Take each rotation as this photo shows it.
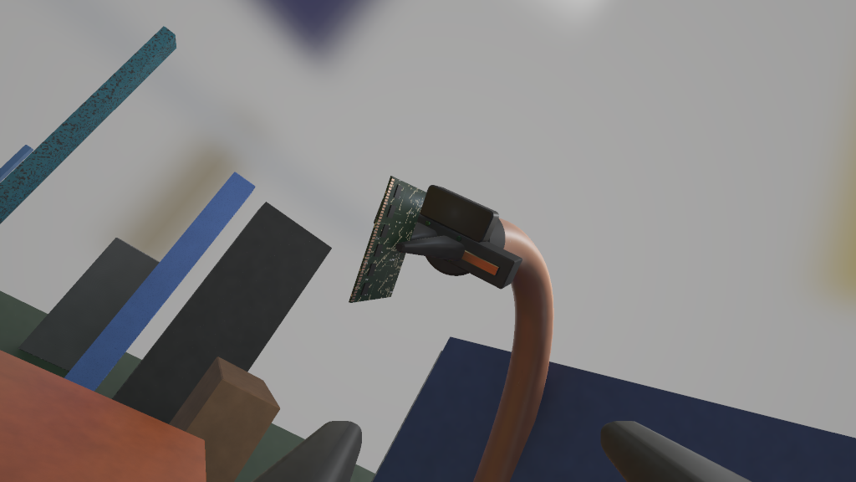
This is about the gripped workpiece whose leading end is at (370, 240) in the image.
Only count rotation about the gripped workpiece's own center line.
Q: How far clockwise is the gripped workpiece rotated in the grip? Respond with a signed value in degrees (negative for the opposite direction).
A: -6
